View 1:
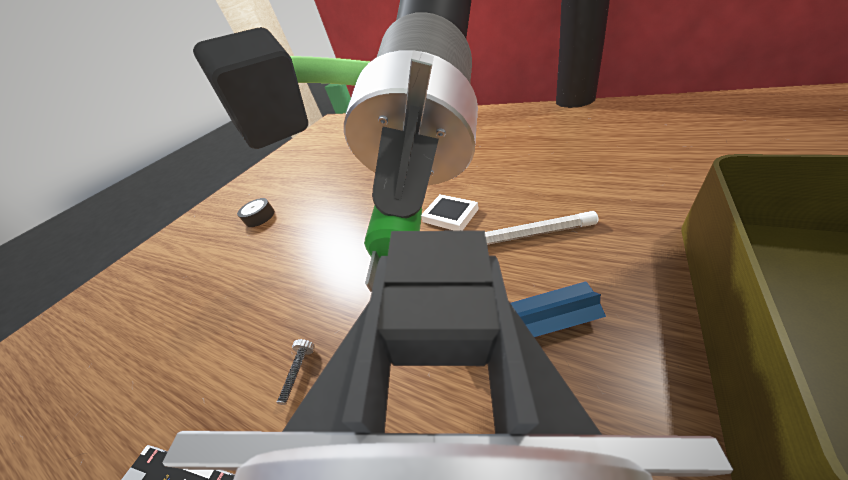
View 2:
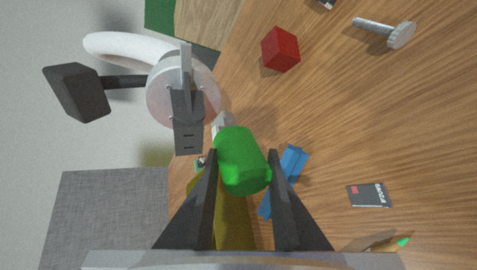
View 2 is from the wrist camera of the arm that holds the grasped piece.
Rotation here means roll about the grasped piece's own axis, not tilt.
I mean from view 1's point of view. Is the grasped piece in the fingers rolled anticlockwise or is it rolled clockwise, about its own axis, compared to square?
anticlockwise
